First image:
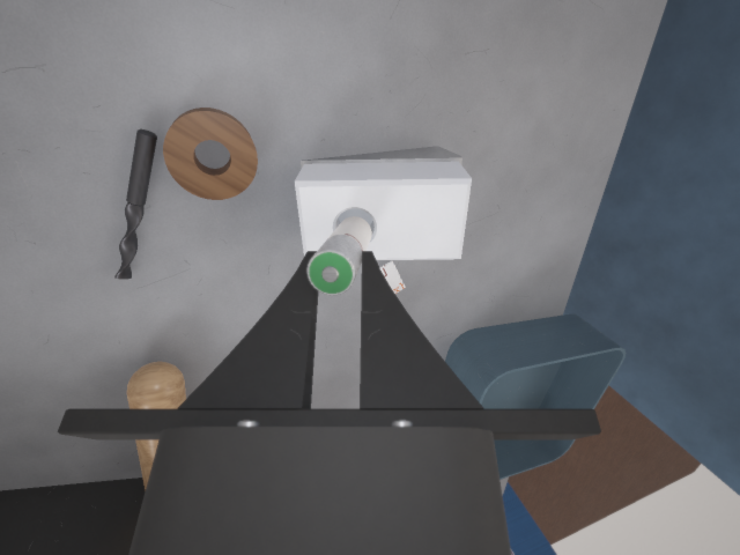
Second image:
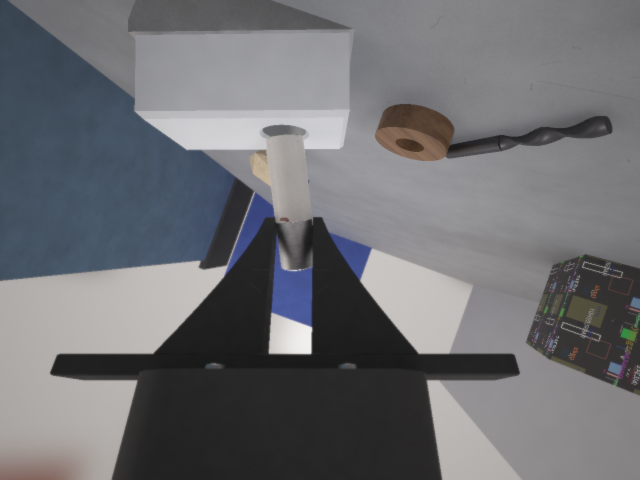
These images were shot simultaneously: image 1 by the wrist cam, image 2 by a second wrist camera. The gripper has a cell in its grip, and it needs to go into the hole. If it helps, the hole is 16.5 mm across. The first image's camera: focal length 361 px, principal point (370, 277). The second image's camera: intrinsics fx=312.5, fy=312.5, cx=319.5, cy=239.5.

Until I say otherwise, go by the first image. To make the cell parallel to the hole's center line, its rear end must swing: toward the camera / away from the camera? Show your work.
Tip at (354, 233)
50 mm back along its center line: (330, 273)
If it were straight, that would be at (348, 304)
The difference has a component of 26.6 px toward the camera
At about 2.77 px/mm, that's 26.6 / 2.77 = 9.6 mm
Its rear end leans asin(9.6 / 50) = 11° that way, so its tip points away from the camera
So: away
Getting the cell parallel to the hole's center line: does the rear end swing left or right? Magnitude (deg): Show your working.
Tip at (354, 233)
50 mm back along its center line: (330, 273)
If it were straight, that would be at (348, 304)
The difference has a component of 20.4 px left
At about 3.37 px/mm, that's 20.4 / 3.37 = 6.1 mm
Its rear end leans asin(6.1 / 50) = 7° that way, so its tip points right
So: right, 7°
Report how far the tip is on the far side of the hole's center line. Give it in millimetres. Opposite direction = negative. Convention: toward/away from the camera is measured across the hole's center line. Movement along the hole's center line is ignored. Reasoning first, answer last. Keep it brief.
The first image: tip at (354, 233), hole at (354, 228)
The second image: tip at (284, 137), hole at (284, 134)
Let g be the gap along the axis, d the offset away from the first image's camera, and s the offset to the right in the first image
s ≈ 0.1 mm
In the first image it looks 2.1 mm out along the axis: 0.42 g + 0.91 d = 2.1
In the second image it looks 1.0 mm out along the axis: 0.94 g - 0.34 d + 0.01 s = 1.0
Solving: g = 1.6 mm, d = 1.6 mm
So: 1.6
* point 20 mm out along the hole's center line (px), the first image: (353, 250)
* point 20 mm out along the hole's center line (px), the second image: (284, 186)
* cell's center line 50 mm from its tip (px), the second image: (299, 265)
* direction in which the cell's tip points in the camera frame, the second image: [-0.10, -0.98, -0.18]
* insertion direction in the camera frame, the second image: [0.00, -1.00, 0.02]
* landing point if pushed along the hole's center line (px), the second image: (284, 132)
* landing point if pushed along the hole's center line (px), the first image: (354, 231)
